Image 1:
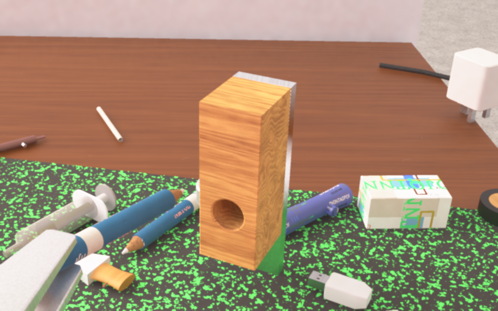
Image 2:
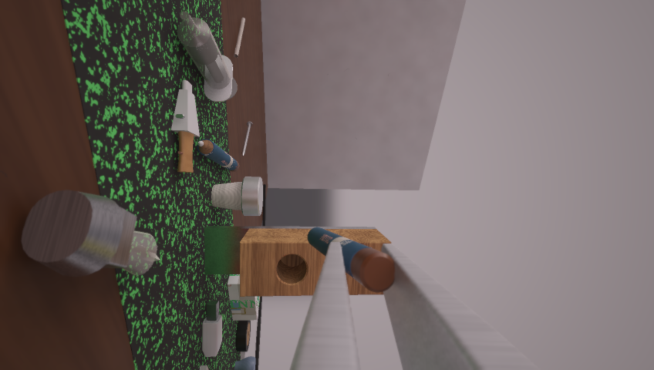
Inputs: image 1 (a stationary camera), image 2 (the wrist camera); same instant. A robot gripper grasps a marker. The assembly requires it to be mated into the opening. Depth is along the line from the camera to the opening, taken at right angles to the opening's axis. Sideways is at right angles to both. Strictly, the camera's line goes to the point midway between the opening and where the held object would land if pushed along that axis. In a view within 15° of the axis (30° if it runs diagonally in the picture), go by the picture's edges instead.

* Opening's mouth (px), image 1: (227, 215)
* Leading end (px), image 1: (184, 190)
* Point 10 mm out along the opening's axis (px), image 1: (219, 224)
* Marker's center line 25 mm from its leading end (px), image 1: (154, 205)
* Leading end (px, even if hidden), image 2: (312, 234)
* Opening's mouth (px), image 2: (291, 269)
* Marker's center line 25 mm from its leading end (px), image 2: (320, 239)
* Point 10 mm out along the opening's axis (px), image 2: (291, 275)
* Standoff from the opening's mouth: 5 mm
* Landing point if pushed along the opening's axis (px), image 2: (312, 232)
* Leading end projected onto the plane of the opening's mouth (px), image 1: (188, 185)

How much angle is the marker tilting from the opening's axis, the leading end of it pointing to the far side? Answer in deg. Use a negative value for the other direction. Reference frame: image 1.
1.3

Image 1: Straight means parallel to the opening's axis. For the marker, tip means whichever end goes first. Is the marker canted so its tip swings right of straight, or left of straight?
Right

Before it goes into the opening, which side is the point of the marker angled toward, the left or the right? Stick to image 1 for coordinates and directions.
It's angled toward the right.

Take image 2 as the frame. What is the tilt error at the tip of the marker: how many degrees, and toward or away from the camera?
7.2° away from the camera

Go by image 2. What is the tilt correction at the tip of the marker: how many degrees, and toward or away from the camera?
7.2° toward the camera
